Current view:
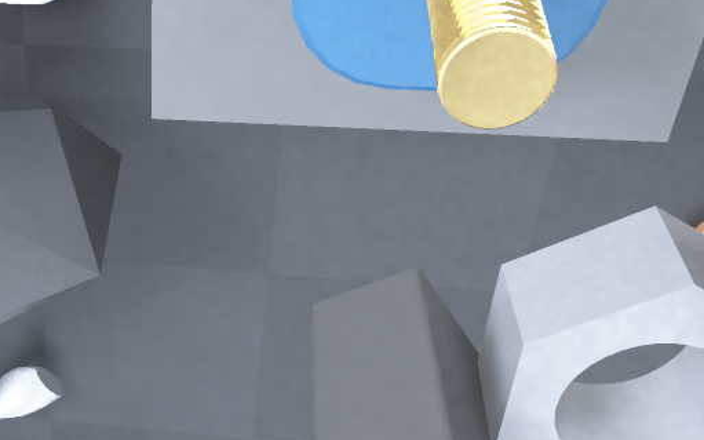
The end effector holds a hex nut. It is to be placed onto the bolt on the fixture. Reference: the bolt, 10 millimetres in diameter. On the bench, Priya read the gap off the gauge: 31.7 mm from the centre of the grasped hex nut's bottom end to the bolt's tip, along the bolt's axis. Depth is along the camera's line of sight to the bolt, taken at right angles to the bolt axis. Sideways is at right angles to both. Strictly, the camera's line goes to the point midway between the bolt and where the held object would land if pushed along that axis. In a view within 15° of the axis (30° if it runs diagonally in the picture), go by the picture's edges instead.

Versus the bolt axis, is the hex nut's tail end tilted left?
no

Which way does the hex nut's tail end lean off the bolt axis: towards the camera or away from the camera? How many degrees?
1 degree towards

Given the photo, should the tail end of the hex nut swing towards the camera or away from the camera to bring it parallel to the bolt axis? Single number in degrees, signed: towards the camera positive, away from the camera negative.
-1

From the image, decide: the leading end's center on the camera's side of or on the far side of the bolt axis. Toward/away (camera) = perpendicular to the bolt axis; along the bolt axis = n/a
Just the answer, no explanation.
far side

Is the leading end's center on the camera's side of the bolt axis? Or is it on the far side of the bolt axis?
far side
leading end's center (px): (613,324)
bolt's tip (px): (497,81)
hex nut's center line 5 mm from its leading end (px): (632,373)
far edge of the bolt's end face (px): (508,128)
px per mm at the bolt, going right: 12.8
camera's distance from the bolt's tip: 10.9 cm
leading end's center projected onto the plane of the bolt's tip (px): (553,91)
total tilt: 4 degrees
